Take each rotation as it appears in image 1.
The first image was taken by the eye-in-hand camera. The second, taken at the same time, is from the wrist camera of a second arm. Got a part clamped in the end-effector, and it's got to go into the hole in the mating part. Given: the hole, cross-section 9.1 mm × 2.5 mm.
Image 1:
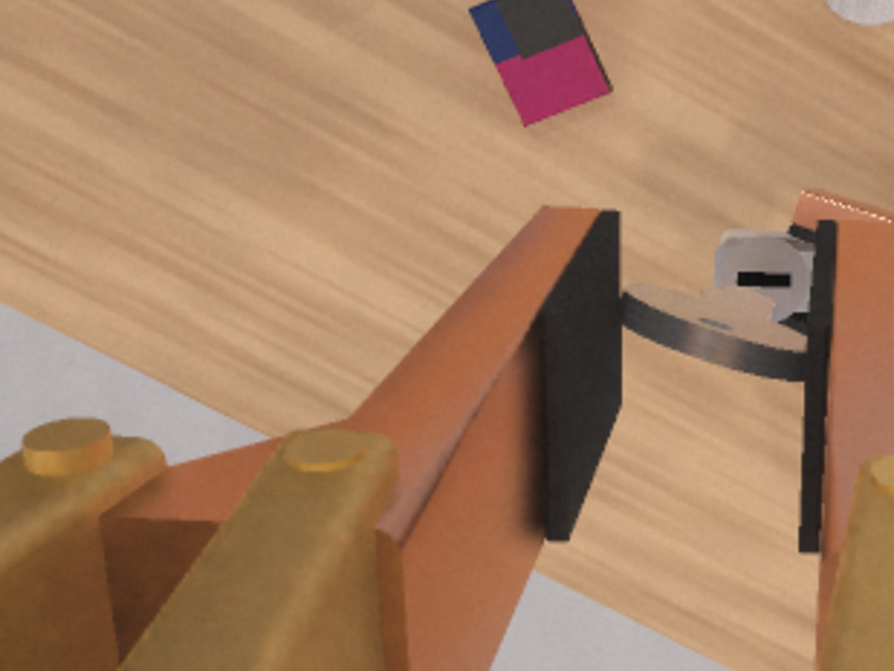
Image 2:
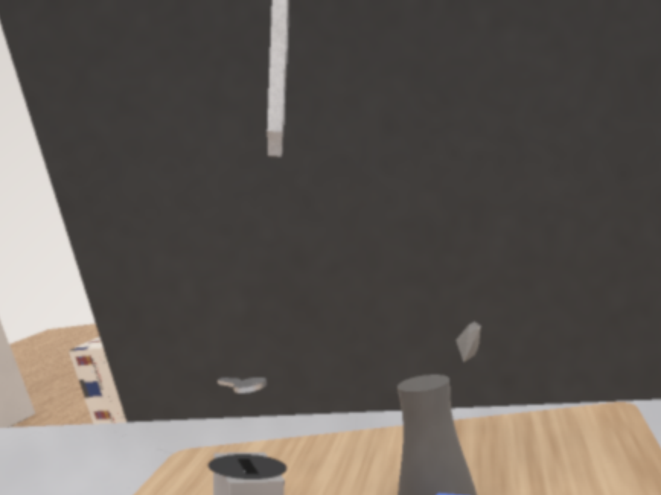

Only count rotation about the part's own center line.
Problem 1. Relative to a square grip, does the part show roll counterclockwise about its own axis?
No
